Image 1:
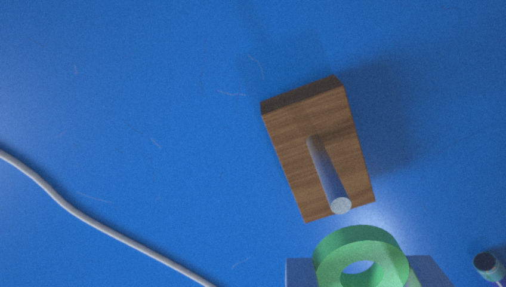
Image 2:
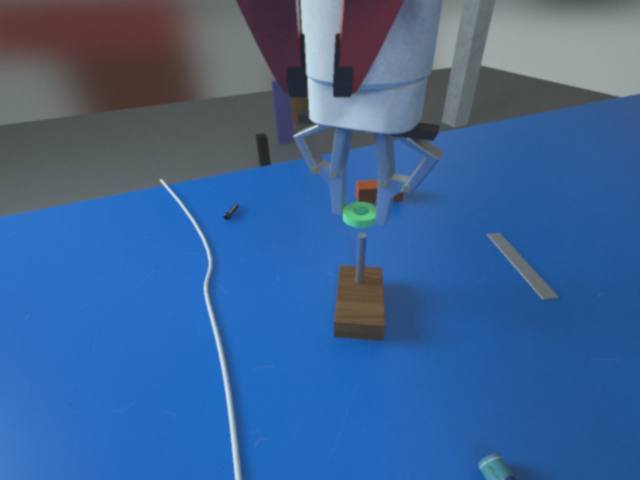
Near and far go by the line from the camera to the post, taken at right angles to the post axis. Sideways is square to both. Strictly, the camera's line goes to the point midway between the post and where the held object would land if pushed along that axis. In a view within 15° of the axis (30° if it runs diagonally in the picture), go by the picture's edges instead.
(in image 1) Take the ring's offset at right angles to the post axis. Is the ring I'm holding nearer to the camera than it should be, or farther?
It's farther than it should be.

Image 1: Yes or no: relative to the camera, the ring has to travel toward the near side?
Yes

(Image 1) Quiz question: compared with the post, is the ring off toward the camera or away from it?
Away from it

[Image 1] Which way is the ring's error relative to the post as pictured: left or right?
Left
